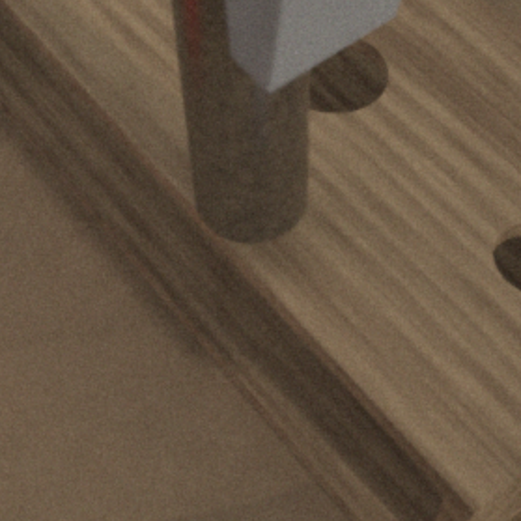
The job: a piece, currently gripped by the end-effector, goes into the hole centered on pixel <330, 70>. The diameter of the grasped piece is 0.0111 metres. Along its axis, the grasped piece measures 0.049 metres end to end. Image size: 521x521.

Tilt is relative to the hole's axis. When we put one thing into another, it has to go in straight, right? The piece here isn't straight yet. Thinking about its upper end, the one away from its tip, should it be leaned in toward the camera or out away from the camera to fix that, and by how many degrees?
Out away from the camera, 4 degrees.
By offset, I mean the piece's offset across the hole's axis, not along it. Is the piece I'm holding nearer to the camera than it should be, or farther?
It's nearer than it should be.
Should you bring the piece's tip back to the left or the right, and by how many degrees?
The left, 4°
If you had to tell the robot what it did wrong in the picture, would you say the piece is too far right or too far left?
I'd say it's too far left.
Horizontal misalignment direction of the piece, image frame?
left
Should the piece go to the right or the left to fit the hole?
It should go to the right.
